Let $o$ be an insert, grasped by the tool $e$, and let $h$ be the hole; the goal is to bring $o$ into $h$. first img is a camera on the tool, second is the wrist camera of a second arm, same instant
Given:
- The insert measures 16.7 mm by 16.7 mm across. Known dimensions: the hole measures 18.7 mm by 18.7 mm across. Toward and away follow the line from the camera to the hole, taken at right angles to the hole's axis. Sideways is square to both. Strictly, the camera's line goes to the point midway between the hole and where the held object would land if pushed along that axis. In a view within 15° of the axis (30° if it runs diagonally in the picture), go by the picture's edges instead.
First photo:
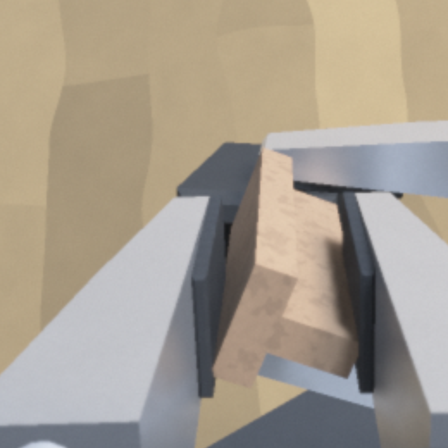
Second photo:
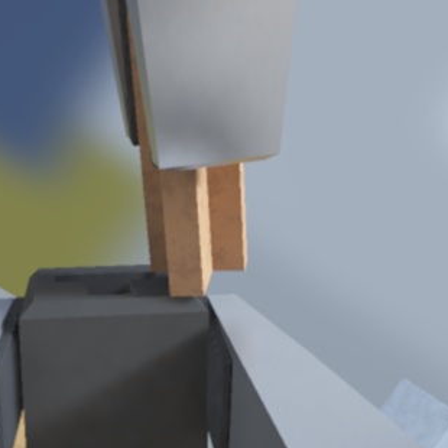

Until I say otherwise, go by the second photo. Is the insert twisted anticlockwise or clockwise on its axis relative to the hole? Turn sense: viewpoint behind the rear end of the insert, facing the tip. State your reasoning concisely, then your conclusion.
Across its tip, its midline runs from (147, 277) to (243, 276)
Matched to the hole, that would run from (146, 283) to (241, 270)
So it's rolled about 20° clockwise
Answer: clockwise

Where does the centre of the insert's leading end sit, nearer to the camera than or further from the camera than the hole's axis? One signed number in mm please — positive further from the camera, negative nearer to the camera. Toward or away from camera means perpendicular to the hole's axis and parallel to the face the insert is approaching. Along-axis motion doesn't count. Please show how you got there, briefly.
The second photo: tip at (194, 277), hole at (107, 281)
The first photo: tip at (289, 202), hole at (257, 273)
Let g be the gap along the axis, d the offset away from the second photo's camera, and s the offset to the right in the second photo
s ≈ 15.4 mm
In the second photo it looks 0.4 mm out along the axis: 0.97 g + 0.22 d - 0.01 s = 0.4
In the first photo it looks -0.1 mm across the axis (right is positive): -0.97 d - 0.26 s = -0.1
Solving: g = 1.5 mm, d = -4.0 mm
Answer: -4.0

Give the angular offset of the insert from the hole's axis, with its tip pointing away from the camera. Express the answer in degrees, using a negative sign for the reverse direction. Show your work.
If it were straight, the insert would be seen about 77° from end-on
It's seen about 69° from end-on
Its rear end leans 77 - 69 = 8° nearer to the camera, so its tip points further from the camera
Answer: +8

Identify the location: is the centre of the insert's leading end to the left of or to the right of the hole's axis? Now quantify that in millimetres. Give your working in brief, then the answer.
Tip at (194, 277), hole at (107, 281)
Gap along the axis ≈ 1.6 mm
Pushed straight in, it lands at (194, 286)
Its miss has a component of 87.1 px to the right
Scale that way ≈ 5.65 px/mm
Offset = 87.1 / 5.65 = 15.4 mm
Answer: right, 15.4 mm

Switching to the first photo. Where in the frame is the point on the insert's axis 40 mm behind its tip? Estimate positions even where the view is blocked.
(293, 307)

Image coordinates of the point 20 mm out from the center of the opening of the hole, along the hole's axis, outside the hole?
(238, 315)

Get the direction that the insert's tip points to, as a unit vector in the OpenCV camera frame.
[-0.02, -0.29, 0.96]

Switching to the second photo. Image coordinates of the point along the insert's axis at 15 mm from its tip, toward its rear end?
(188, 192)

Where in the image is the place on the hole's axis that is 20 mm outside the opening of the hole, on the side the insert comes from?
(104, 170)

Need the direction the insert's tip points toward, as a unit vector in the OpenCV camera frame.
[0.10, 0.94, 0.33]

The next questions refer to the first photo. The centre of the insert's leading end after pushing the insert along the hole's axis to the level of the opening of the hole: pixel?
(290, 200)
